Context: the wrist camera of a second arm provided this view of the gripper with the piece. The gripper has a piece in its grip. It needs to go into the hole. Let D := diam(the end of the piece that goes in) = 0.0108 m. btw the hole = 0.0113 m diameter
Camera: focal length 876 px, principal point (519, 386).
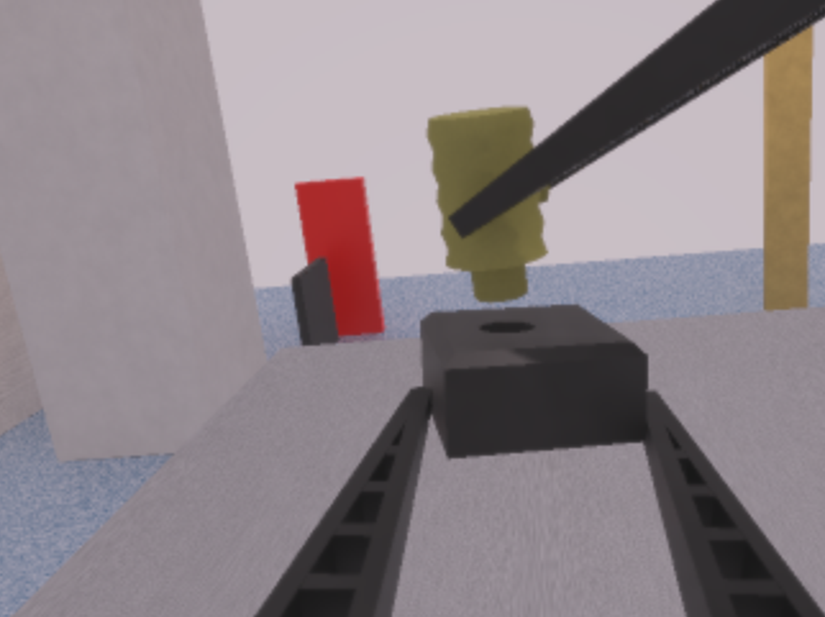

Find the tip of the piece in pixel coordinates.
(501, 295)

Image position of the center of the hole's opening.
(506, 326)

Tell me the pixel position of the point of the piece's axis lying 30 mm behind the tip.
(481, 138)

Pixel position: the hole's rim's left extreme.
(479, 327)

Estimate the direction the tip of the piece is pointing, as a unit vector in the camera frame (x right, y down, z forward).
[0.12, 0.93, 0.36]

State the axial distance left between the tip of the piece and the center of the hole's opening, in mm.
7.4 mm

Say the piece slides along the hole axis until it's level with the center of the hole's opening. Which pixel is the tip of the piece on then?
(502, 331)

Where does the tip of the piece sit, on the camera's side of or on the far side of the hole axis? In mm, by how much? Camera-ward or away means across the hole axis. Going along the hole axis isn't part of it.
Can't tell exactly from this view: somewhere between 9.0 mm to the camera's side and 1.0 mm to the far side. A closer look or another angle would help.

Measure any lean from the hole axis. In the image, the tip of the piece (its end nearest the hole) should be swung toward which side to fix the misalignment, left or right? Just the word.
left

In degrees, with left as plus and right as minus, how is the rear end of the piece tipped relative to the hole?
+6°

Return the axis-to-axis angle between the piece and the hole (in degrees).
8°
